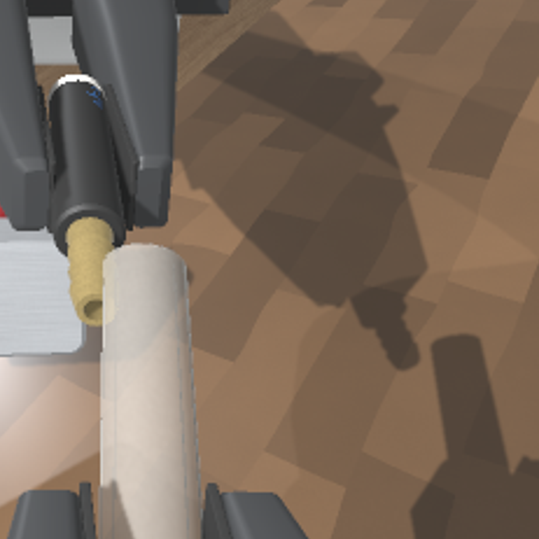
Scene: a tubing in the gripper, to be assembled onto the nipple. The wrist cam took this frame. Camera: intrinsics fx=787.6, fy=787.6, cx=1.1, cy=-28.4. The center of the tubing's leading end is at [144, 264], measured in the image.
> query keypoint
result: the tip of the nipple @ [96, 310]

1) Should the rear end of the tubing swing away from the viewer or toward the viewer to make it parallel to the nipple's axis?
Toward

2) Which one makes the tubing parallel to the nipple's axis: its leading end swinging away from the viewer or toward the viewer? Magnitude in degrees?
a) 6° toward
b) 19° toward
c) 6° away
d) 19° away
d

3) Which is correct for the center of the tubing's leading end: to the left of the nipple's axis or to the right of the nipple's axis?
Right

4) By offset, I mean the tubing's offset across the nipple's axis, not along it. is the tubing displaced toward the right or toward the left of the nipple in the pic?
toward the right

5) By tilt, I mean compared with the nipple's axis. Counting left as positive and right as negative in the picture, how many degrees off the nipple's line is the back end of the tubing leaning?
7°

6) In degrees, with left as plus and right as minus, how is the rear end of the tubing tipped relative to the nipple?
+7°

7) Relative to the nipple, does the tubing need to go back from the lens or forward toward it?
Back from the lens, 9.2 mm.

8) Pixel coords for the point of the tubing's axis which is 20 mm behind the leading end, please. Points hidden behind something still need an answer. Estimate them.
[148, 420]

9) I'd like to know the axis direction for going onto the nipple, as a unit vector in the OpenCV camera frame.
[0.04, -0.35, 0.93]

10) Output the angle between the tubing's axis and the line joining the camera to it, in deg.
61°

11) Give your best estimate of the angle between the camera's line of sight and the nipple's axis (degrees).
44°

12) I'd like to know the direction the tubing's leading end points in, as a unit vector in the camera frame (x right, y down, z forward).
[0.11, -0.65, 0.75]

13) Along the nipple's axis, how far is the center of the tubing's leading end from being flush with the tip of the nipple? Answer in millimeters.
2.0 mm

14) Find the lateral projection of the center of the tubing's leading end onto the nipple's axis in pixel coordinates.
[97, 320]

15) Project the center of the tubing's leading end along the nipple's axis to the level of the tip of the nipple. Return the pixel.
[142, 254]

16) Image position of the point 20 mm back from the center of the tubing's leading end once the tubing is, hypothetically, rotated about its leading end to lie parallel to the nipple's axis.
[166, 386]
